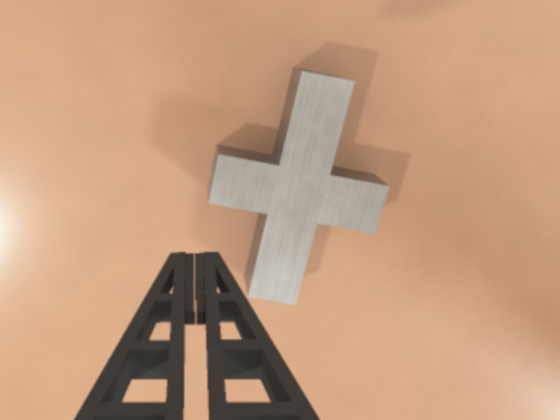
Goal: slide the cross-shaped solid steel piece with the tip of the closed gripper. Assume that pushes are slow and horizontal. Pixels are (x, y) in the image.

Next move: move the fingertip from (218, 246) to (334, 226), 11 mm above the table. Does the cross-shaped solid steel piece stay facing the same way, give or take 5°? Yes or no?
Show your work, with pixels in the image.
In the image, it goes mostly right.
The center of mass is at (294, 187).
The push's line passes below the center of mass.
Pushing right, below the center of mass, turns it counterclockwise.
Answer: No
